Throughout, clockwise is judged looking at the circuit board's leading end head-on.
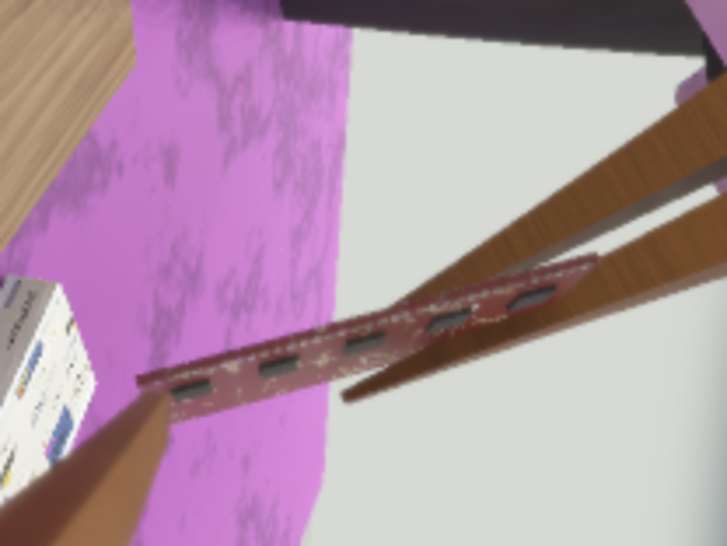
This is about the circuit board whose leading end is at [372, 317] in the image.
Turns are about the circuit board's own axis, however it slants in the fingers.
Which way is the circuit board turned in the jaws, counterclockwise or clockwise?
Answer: Clockwise
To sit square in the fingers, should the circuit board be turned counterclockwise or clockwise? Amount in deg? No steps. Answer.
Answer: Counterclockwise, 11 deg
